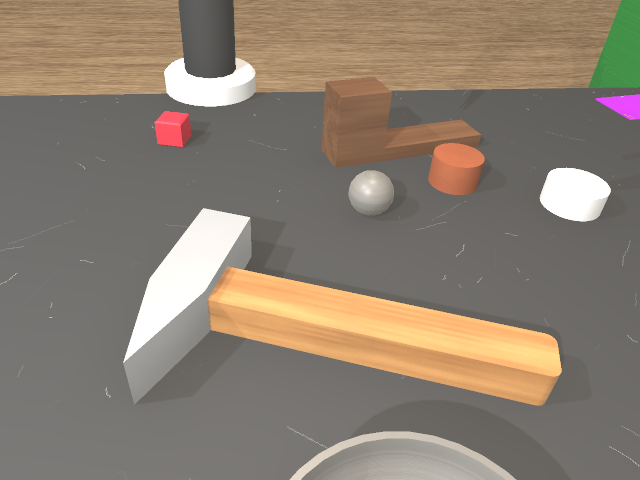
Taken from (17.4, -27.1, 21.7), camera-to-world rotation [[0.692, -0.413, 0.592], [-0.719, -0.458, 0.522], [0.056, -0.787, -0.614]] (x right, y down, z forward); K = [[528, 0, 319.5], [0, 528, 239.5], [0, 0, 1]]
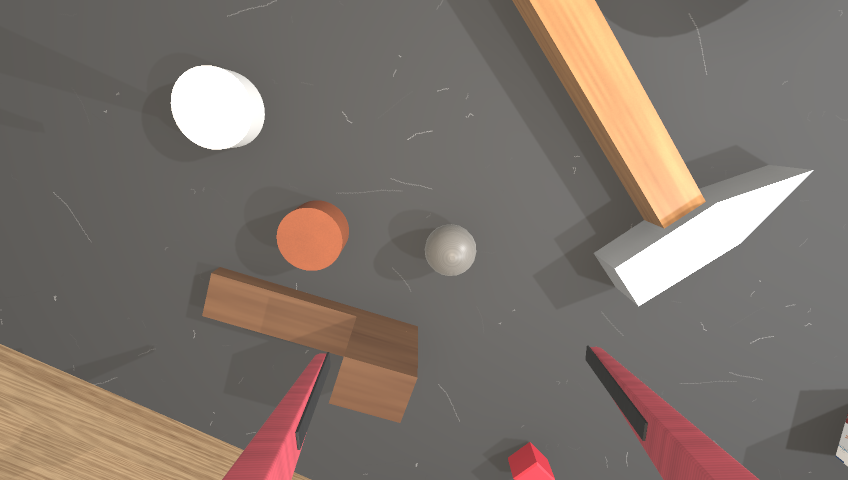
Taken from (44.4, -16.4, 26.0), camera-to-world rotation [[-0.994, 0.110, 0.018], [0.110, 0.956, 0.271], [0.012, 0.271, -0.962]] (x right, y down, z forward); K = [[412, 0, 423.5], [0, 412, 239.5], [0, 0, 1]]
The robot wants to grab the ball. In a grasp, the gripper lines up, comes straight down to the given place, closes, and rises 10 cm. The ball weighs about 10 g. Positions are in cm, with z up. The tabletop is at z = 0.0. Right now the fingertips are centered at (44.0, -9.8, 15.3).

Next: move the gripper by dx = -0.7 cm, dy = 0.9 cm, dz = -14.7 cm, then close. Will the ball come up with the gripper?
Yes.

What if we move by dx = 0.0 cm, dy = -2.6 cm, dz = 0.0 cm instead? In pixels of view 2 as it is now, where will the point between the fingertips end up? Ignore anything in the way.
(450, 273)

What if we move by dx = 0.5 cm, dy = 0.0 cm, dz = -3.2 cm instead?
(437, 309)

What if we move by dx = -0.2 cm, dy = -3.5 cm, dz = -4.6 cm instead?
(443, 206)

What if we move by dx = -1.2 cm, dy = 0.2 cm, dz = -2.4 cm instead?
(487, 320)

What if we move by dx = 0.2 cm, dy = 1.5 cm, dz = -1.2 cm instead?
(452, 374)

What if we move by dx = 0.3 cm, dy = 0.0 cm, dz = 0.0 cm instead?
(448, 356)

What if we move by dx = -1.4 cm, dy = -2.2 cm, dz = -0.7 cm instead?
(497, 272)

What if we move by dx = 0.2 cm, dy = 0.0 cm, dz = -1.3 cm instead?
(448, 334)
